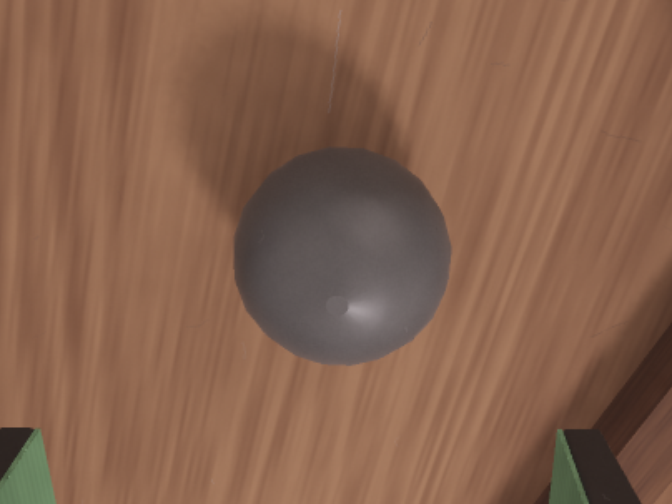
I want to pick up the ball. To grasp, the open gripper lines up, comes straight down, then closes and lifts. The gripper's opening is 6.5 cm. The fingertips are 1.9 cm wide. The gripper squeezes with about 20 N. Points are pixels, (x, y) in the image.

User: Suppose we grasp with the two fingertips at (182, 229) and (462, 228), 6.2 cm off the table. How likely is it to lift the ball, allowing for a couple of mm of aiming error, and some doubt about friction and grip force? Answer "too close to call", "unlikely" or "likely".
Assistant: unlikely
